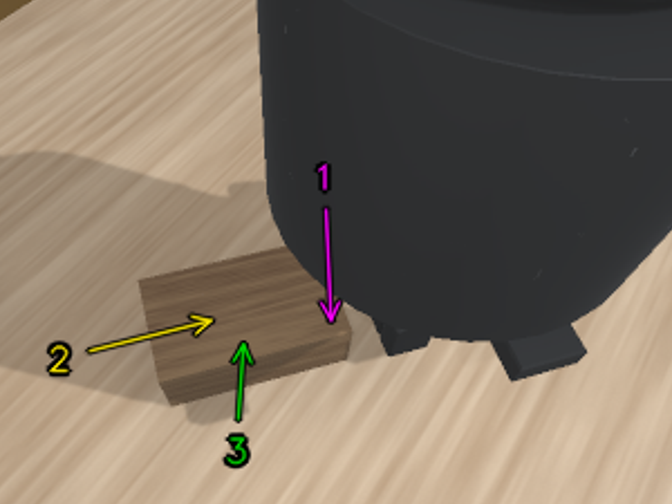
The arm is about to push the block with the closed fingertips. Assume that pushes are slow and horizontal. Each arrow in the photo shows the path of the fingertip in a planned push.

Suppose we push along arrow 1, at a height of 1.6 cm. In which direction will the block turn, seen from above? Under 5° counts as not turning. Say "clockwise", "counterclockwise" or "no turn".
clockwise
